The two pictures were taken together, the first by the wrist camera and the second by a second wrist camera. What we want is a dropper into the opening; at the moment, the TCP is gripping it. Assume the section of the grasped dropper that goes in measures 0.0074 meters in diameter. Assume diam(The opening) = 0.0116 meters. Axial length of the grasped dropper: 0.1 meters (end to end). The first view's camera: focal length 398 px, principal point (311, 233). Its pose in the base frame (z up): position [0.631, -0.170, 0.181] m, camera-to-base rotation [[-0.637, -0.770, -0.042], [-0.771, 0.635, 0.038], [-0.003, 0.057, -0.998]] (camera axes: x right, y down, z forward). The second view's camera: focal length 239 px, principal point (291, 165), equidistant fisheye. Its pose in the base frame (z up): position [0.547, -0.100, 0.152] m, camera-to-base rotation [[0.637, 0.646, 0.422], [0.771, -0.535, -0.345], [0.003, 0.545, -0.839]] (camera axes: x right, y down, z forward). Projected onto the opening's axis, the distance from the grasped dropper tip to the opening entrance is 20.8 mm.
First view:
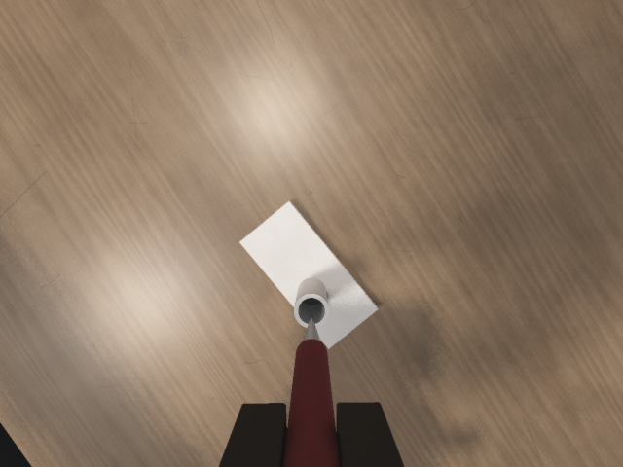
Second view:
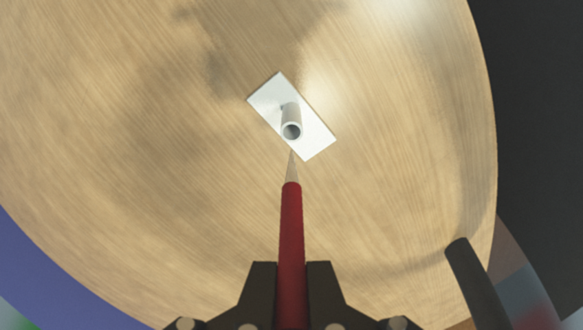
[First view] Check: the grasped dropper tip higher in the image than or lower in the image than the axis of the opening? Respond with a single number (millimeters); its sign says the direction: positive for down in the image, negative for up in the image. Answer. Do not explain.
-1.7
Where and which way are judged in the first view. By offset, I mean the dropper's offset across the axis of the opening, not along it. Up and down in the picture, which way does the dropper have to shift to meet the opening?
Down
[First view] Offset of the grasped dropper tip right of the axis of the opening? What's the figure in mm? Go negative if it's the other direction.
0.1
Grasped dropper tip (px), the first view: (311, 320)
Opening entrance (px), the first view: (311, 311)
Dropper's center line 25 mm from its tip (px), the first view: (311, 342)
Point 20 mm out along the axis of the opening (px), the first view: (311, 324)
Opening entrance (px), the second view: (291, 132)
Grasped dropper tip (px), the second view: (291, 150)
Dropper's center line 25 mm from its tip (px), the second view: (291, 175)
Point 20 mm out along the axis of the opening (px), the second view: (291, 147)
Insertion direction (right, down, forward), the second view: [0.00, -0.54, 0.84]
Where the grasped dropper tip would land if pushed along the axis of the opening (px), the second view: (291, 134)
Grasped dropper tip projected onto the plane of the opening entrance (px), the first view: (311, 307)
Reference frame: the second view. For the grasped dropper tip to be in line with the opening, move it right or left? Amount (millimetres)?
0.1 mm right
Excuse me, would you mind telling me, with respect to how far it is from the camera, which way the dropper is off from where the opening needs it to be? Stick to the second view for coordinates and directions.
Too far from the camera
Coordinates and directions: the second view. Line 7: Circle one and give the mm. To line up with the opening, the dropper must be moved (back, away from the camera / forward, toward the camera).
Forward, toward the camera, 1.7 mm
